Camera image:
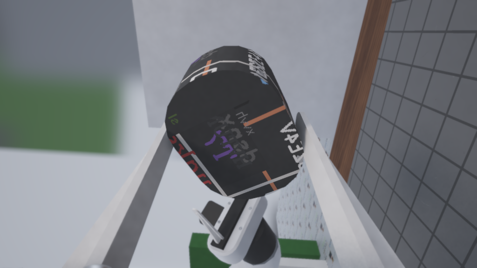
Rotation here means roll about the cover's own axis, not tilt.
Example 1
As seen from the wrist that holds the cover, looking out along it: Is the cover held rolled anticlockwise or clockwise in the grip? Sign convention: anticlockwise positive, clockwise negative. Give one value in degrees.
+29
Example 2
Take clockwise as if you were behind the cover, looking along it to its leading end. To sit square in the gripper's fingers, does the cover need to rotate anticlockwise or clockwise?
Clockwise
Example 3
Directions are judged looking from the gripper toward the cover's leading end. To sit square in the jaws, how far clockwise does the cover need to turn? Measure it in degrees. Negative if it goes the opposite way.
+29
